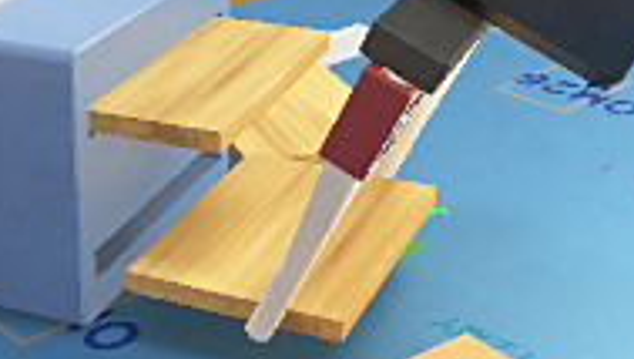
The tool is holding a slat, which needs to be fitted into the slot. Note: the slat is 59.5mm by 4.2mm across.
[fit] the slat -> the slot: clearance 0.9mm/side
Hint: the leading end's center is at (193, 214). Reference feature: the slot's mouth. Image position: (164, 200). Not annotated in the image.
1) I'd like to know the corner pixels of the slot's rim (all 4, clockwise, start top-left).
(94, 251), (220, 134), (220, 158), (95, 279)
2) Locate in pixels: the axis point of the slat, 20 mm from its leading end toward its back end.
(283, 233)
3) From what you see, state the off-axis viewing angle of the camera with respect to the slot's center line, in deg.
67
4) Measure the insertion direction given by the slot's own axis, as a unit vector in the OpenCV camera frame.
[-0.92, -0.15, 0.36]
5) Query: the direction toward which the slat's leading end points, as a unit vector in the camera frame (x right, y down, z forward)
[-0.91, -0.17, 0.38]
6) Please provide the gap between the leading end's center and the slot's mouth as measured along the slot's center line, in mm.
8.7
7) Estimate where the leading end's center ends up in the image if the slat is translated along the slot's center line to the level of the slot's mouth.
(155, 207)
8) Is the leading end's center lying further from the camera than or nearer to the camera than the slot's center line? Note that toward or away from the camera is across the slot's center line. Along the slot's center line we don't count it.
nearer
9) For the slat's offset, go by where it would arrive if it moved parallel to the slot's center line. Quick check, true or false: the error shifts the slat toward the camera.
True
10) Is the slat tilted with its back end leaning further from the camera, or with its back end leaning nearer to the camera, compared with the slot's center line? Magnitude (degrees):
1° nearer
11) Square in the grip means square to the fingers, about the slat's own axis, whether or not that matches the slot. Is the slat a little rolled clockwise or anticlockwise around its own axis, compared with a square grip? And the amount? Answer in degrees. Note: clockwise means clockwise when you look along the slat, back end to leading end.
0°
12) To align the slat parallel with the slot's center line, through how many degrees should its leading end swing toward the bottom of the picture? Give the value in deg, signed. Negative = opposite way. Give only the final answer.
1
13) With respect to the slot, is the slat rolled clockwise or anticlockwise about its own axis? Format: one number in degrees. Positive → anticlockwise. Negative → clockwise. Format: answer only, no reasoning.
0
